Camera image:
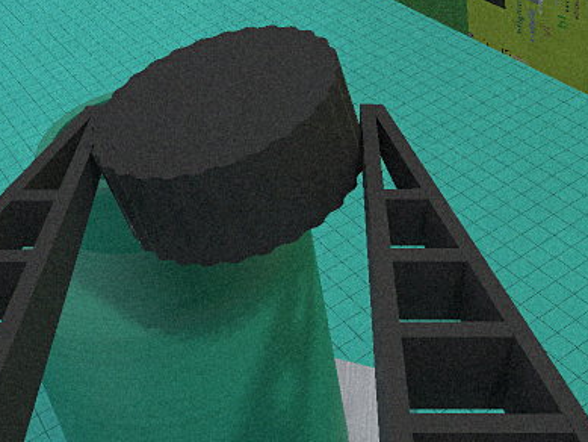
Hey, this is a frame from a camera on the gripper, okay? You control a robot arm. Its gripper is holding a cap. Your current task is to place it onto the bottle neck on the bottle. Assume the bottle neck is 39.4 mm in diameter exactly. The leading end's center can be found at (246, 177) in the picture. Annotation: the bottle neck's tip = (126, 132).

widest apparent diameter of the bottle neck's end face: 183 px
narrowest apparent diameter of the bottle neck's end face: 93 px
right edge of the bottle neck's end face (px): (213, 109)
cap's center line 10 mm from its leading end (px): (228, 133)
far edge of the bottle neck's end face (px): (119, 89)
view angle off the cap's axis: 56°
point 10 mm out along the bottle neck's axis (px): (114, 92)
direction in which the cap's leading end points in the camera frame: [0.28, 0.82, 0.50]
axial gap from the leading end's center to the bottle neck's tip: 4.9 mm
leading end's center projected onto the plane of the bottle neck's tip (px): (251, 198)
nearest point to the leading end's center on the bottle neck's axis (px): (121, 113)
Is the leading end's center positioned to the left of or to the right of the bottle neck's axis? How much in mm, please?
20.1 mm right
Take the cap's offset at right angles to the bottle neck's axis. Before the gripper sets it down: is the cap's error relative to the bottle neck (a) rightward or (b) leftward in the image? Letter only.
a
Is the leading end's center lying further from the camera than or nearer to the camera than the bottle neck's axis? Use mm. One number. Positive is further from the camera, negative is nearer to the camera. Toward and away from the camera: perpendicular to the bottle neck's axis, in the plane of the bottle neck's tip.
-33.6
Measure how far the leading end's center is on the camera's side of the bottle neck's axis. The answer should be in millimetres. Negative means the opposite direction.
33.6
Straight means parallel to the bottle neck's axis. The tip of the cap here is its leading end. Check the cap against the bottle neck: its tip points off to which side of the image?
Right
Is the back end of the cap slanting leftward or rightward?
It slants leftward.
